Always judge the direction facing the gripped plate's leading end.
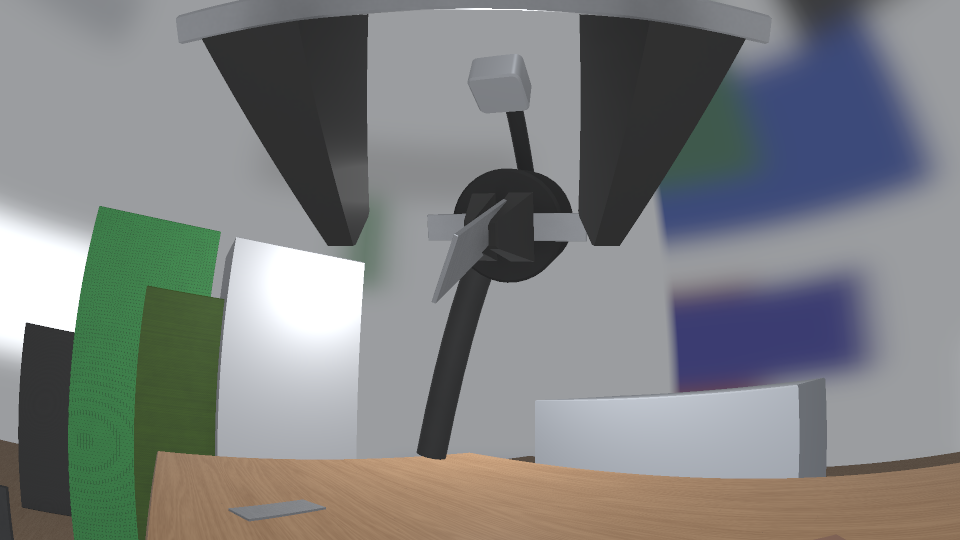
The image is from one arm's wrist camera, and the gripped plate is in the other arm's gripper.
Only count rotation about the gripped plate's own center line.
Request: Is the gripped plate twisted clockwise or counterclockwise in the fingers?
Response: Clockwise

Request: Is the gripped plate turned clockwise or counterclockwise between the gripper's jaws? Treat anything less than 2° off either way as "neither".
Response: Clockwise
